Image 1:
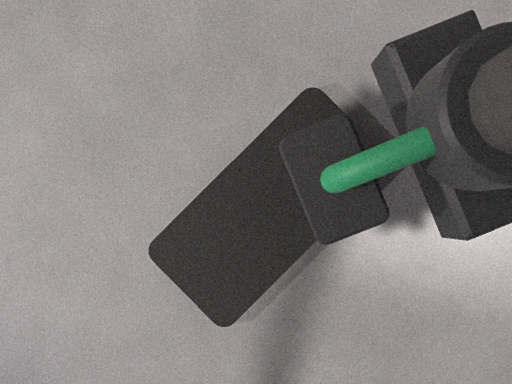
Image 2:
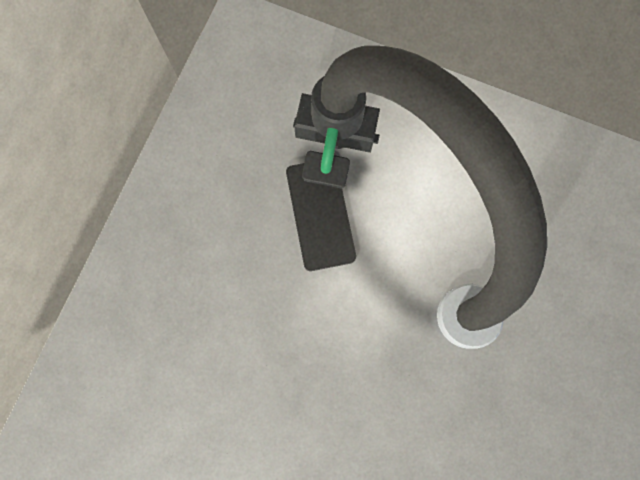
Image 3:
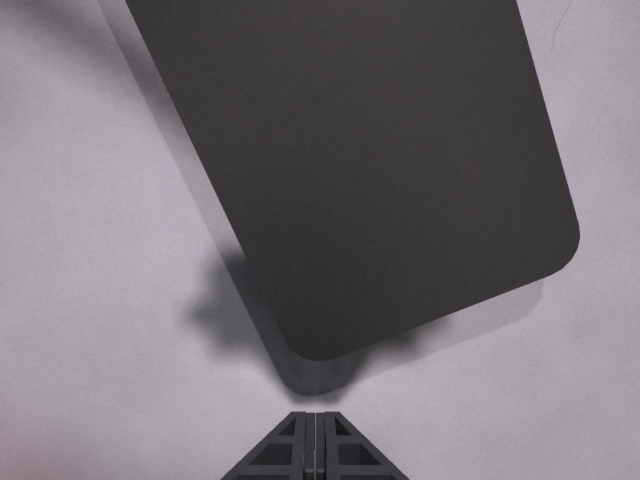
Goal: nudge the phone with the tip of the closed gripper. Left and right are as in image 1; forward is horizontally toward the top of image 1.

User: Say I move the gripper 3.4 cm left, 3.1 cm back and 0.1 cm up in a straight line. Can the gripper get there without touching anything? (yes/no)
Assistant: no
